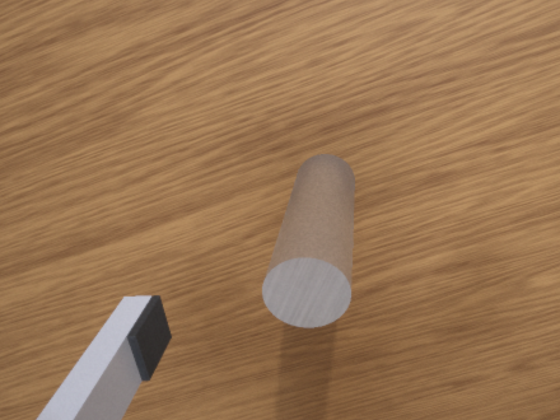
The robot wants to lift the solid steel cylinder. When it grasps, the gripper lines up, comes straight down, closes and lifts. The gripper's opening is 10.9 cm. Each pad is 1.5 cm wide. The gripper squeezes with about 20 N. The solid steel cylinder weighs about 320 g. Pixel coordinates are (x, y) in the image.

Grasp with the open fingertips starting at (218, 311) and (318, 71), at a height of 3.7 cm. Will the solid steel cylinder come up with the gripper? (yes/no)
no
